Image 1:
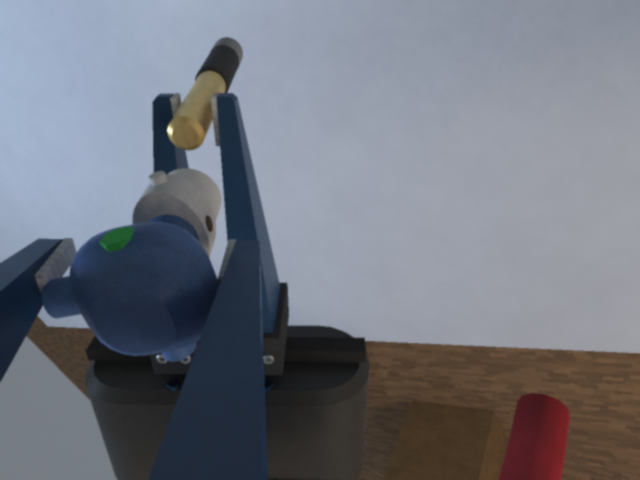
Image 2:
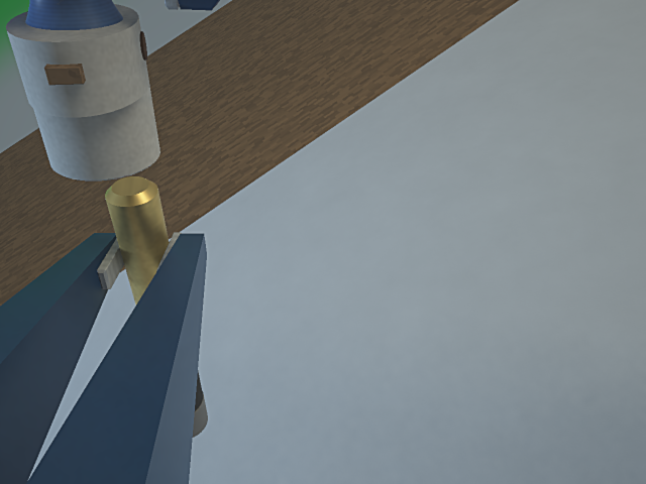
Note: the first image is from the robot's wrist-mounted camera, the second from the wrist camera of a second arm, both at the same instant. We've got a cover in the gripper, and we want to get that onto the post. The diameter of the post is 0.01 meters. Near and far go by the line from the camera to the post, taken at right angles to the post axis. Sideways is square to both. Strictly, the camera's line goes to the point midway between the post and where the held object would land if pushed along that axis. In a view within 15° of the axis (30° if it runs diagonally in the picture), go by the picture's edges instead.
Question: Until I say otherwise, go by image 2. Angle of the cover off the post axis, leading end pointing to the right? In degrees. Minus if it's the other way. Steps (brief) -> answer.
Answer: Leading end at (107, 157)
20 mm back along its center line: (77, 24)
If it were straight, that would be at (72, 27)
The difference has a component of 4.6 px to the right
At about 7.87 px/mm, that's 4.6 / 7.87 = 0.6 mm
Its back end leans asin(0.6 / 20) = 2° that way, so its leading end points to the left
Answer: -2

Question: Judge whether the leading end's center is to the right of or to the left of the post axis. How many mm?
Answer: left, 2.5 mm

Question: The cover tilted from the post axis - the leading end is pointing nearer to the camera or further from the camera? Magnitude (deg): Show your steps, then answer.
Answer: Leading end at (107, 157)
20 mm back along its center line: (77, 24)
If it were straight, that would be at (72, 27)
The difference has a component of 2.1 px further from the camera
At about 2.11 px/mm, that's 2.1 / 2.11 = 1.0 mm
Its back end leans asin(1.0 / 20) = 3° that way, so its leading end points nearer to the camera
Answer: nearer, 3°

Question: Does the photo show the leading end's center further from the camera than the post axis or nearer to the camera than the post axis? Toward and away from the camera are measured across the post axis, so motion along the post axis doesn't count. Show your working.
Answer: Image 2: leading end at (107, 157), post at (130, 185)
Image 1: leading end at (190, 196), post at (185, 135)
Let g be the gap along the axis, d the offset away from image 2's camera, and s the offset to the right in image 2
s ≈ -2.5 mm
In image 2 it looks 5.1 mm out along the axis: 0.86 g + 0.51 d + 0.01 s = 5.1
In image 1 it looks 8.2 mm across the axis (right is positive): -0.83 d + 0.55 s = 8.2
Solving: g = 12.8 mm, d = -11.5 mm
Answer: nearer
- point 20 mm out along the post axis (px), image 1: (167, 170)
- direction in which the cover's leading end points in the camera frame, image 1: [-0.01, -0.54, 0.84]
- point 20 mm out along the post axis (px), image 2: (106, 85)
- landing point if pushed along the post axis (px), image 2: (124, 221)
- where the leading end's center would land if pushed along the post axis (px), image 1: (199, 173)
